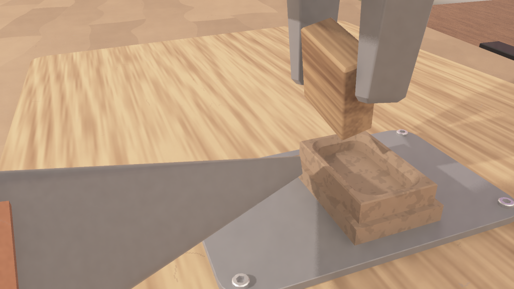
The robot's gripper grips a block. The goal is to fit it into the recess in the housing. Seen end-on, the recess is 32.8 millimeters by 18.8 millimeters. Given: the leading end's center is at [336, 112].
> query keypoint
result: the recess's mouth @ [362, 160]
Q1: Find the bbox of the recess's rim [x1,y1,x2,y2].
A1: [313, 133, 419, 194]

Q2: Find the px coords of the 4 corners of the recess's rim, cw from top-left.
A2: [313, 143], [359, 133], [419, 180], [365, 194]

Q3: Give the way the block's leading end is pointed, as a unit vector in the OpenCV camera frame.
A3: [0.12, 0.67, 0.74]

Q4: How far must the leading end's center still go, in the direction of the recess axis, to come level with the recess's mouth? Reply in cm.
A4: 1.22 cm

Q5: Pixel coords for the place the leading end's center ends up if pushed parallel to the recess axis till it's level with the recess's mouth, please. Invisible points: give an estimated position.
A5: [334, 144]

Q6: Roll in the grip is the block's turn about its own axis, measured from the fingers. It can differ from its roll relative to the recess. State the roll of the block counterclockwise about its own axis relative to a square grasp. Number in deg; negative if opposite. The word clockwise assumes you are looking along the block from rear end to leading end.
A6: -5.2

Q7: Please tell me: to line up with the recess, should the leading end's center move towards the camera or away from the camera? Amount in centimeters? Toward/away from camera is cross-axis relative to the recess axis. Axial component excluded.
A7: towards, 0.95 cm

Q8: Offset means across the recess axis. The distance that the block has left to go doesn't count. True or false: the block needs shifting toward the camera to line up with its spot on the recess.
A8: True

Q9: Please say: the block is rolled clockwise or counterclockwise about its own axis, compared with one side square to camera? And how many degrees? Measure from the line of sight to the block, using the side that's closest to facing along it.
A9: counterclockwise, 32.0 degrees

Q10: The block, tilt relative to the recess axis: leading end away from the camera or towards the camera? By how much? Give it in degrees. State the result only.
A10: away, 19.6 degrees

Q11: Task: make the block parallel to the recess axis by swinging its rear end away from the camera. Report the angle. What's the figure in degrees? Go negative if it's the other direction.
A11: 19.6

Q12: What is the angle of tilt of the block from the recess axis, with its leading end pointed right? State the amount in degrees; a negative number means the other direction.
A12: 1.1
